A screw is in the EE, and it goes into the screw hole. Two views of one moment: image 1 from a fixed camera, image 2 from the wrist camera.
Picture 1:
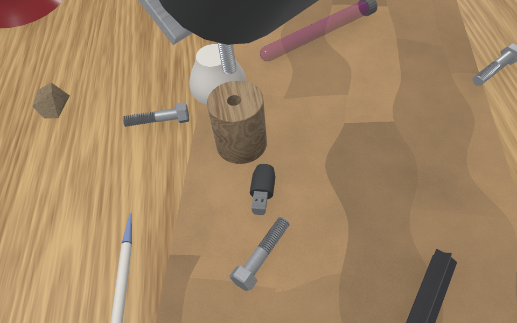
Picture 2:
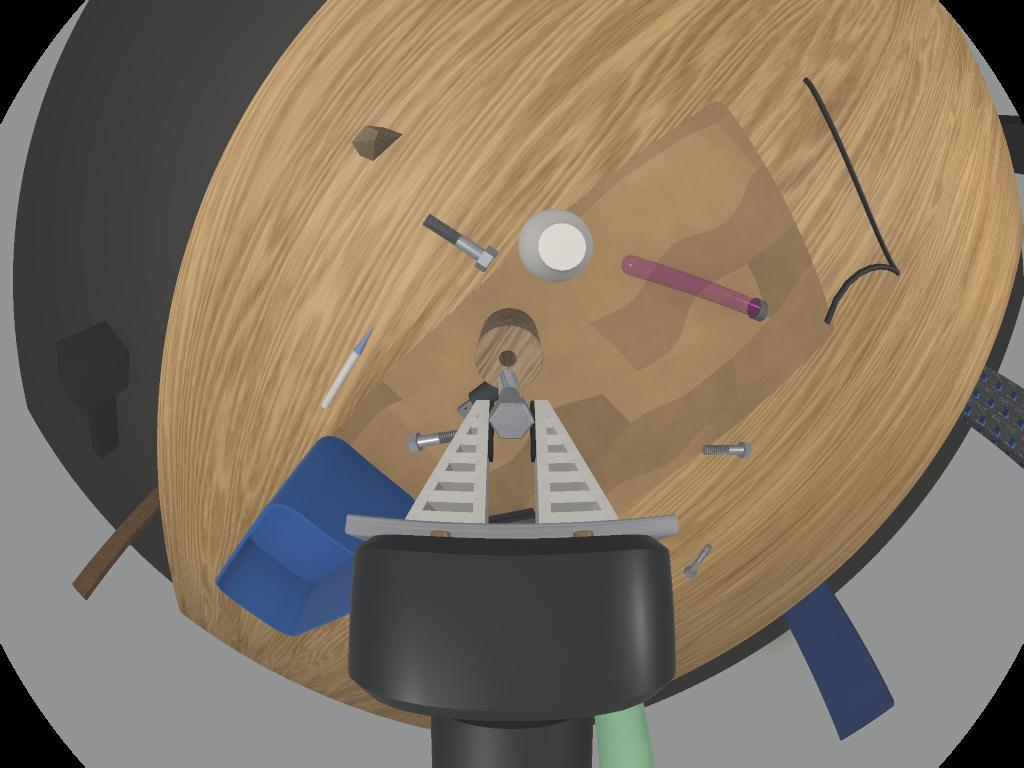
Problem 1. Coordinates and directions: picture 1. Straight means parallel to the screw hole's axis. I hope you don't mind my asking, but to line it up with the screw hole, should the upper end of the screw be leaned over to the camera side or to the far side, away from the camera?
Camera side
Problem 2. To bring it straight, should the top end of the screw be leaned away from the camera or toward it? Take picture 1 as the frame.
Lean it 5 degrees toward the camera.
